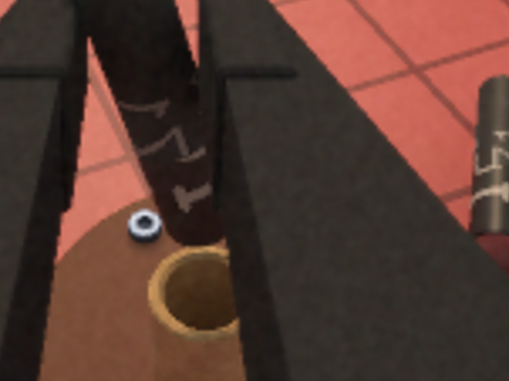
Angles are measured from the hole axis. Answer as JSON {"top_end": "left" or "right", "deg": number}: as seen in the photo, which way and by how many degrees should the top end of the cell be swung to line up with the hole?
{"top_end": "right", "deg": 13}
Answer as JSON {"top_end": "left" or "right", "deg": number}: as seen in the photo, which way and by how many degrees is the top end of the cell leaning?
{"top_end": "left", "deg": 13}
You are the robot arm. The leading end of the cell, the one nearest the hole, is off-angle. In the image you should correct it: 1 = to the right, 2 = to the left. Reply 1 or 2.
2
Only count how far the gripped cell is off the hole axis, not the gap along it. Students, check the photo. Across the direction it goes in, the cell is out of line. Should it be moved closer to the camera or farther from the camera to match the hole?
Closer
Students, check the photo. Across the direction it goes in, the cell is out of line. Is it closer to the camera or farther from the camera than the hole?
Farther
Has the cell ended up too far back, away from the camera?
Yes
